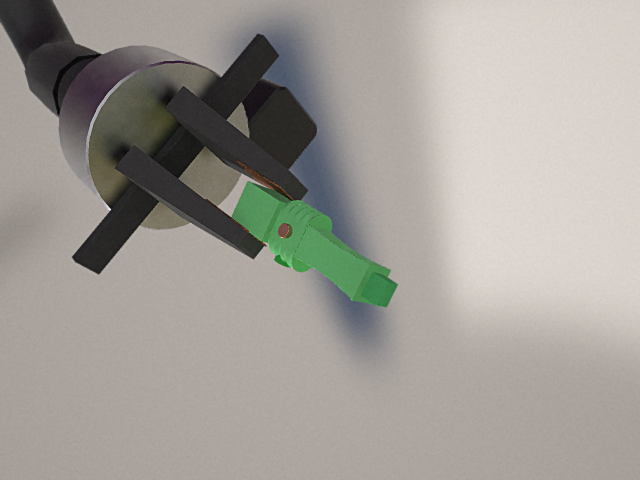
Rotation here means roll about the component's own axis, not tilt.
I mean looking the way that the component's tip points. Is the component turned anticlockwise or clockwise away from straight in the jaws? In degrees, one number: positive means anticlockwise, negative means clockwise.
-18.4
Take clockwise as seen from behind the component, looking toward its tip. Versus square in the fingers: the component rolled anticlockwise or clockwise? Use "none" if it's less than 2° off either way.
clockwise
